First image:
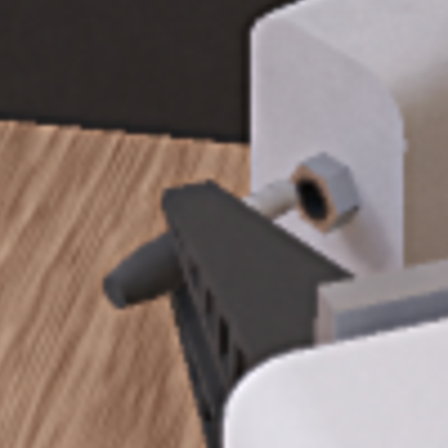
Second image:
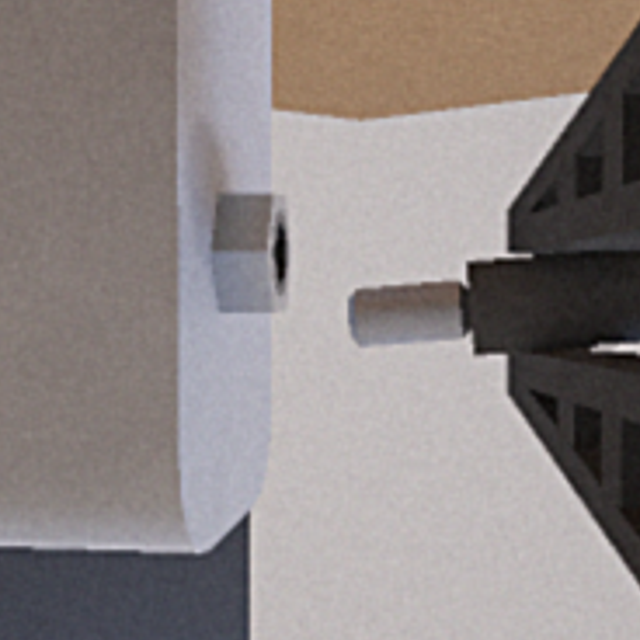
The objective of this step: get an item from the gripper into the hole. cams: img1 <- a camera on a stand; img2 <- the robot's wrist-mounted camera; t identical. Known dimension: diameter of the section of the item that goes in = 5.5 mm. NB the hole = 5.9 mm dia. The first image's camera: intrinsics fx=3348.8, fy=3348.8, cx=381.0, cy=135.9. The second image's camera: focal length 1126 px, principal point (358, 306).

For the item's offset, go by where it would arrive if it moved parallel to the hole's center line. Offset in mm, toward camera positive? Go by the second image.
2.8 mm
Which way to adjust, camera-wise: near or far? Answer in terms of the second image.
Far.
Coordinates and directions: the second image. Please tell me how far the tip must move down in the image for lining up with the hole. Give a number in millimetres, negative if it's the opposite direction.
-6.1
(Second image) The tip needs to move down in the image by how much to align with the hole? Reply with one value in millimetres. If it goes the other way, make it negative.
-6.1
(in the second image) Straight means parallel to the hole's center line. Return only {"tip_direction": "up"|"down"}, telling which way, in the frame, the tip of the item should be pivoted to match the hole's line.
{"tip_direction": "up"}
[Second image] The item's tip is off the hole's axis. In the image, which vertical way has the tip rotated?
Down
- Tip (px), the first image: (291, 191)
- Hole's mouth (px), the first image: (312, 199)
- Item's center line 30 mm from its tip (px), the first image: (147, 273)
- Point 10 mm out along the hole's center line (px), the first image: (266, 221)
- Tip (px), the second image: (350, 318)
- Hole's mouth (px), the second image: (280, 253)
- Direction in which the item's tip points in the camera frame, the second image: [-0.99, 0.08, 0.12]
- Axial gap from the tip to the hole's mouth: 7.1 mm
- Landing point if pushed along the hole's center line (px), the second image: (274, 318)
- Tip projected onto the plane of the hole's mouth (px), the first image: (323, 175)
